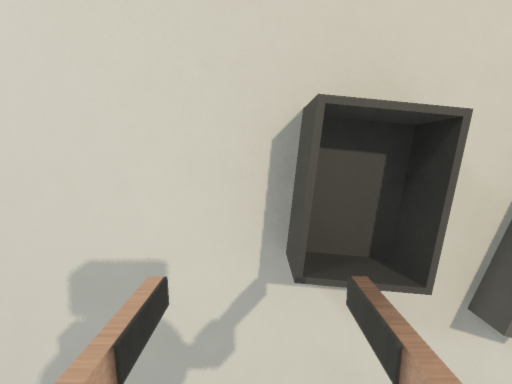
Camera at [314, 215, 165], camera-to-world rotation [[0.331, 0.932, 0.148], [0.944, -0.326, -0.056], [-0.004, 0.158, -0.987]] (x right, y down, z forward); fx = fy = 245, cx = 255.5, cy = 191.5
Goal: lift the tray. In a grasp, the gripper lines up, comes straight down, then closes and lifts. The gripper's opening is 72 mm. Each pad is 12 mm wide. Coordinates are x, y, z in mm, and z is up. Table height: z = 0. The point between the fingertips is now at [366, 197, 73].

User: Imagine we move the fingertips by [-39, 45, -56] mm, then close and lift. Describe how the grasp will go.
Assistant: It's held firmly, and lifts cleanly.
